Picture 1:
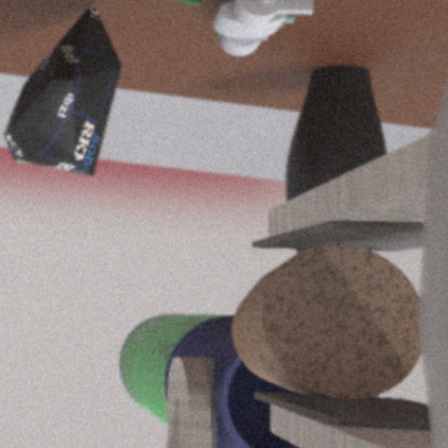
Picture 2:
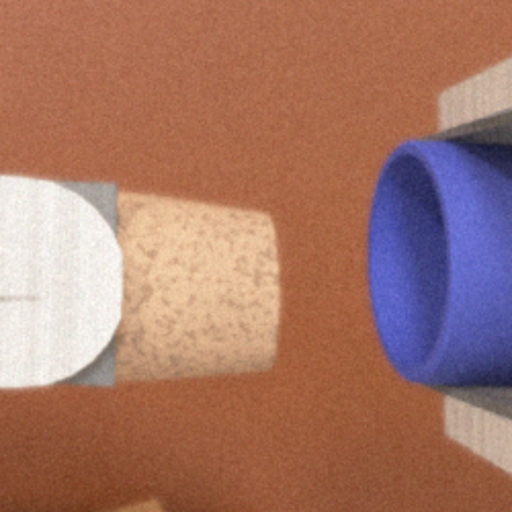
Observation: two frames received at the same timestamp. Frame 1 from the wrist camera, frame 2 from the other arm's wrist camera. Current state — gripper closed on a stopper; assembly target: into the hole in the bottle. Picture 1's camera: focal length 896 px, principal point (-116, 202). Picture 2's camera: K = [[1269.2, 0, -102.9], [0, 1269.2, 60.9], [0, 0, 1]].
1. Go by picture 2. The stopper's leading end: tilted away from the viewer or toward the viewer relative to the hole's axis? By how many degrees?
6° toward
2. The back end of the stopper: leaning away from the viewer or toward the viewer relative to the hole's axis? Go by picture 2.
Away
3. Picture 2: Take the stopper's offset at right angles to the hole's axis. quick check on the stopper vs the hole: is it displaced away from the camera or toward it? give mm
away from the camera, 13 mm
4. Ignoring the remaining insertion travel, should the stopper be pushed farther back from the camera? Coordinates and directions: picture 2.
No.
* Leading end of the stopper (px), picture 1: (284, 333)
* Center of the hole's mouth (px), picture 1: (289, 402)
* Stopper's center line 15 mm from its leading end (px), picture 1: (313, 326)
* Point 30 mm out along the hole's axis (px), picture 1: (352, 422)
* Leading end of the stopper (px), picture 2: (266, 291)
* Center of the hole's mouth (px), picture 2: (405, 259)
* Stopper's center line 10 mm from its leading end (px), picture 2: (179, 287)
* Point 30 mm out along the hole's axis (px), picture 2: (123, 248)
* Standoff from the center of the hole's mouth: 11 mm
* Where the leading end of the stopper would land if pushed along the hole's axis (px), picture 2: (365, 295)
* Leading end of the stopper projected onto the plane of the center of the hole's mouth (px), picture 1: (265, 332)
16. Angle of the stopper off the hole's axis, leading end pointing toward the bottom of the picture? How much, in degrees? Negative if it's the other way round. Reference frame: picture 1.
5
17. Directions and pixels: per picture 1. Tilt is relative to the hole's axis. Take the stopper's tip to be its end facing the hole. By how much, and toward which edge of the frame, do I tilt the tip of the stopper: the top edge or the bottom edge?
5° toward the top edge
